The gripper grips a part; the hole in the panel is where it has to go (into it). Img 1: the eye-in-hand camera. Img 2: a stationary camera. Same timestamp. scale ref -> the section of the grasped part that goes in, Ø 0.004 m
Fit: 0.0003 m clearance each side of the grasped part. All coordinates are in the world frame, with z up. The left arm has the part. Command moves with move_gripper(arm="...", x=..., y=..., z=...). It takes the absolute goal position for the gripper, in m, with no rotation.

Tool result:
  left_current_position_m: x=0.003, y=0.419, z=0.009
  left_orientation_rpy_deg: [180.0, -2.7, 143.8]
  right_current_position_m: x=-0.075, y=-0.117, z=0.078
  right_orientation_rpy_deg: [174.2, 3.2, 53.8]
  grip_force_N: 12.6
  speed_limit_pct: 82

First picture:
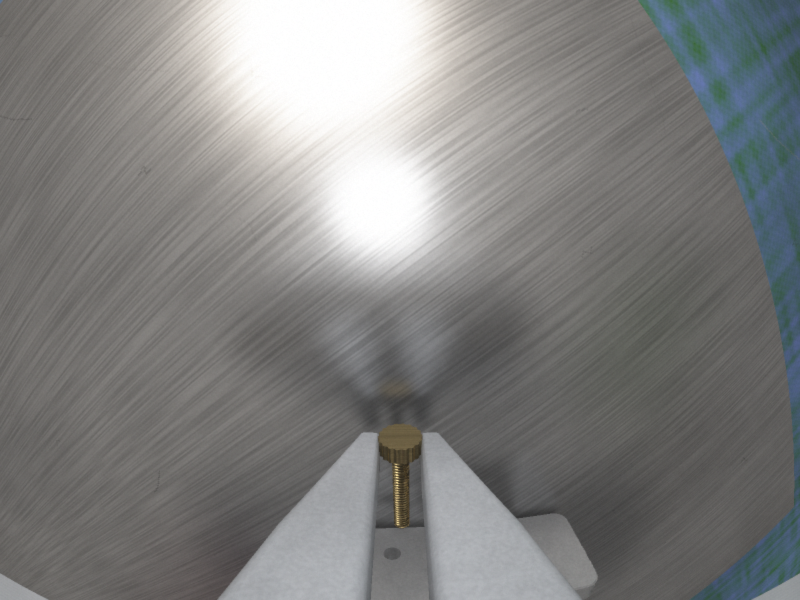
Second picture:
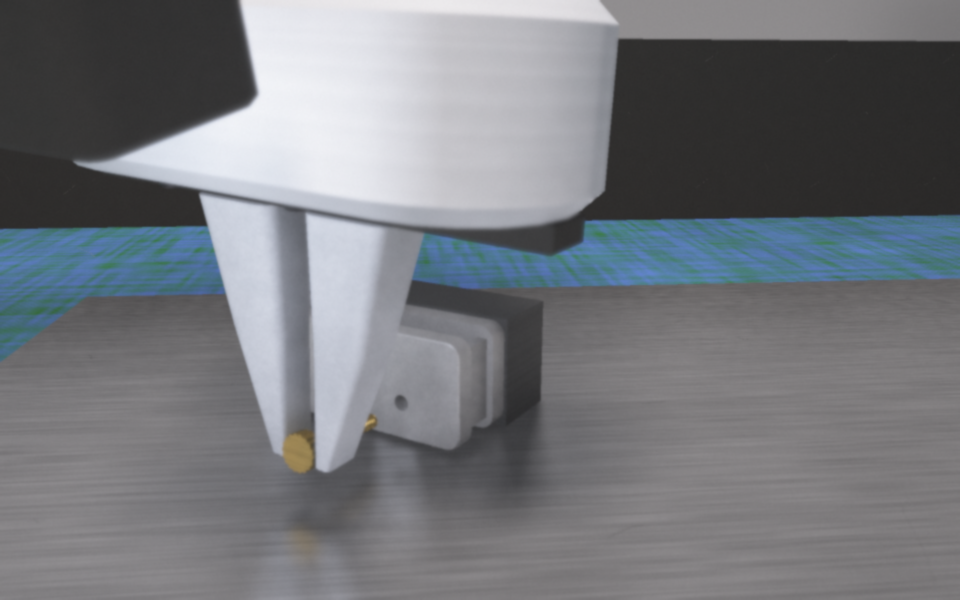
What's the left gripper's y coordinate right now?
0.419 m
